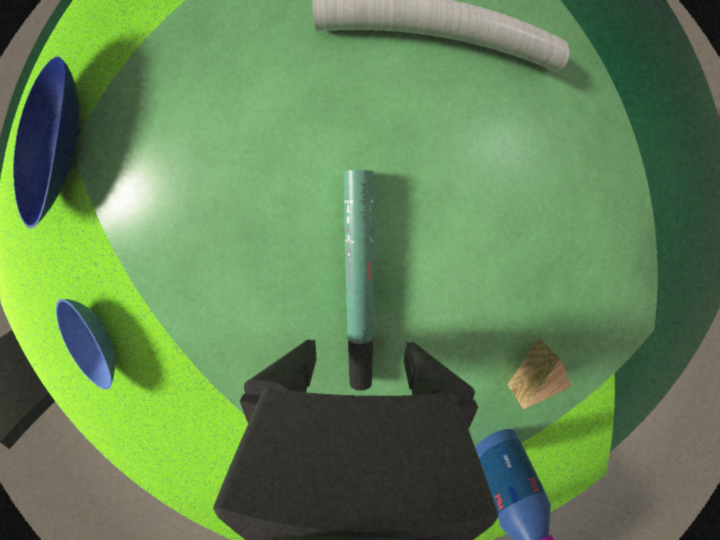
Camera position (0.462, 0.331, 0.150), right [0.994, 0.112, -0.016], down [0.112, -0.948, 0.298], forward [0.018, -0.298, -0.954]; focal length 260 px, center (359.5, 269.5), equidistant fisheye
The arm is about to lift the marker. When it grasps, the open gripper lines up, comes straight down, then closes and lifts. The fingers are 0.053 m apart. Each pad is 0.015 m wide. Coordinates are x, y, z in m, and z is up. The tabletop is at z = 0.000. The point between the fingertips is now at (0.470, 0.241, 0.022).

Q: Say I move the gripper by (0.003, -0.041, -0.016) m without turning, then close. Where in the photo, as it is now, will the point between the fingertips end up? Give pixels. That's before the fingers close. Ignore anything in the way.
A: (358, 383)

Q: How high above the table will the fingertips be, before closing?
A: 0.006 m

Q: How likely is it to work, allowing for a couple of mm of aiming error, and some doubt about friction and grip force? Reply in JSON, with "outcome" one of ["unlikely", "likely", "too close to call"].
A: {"outcome": "likely"}
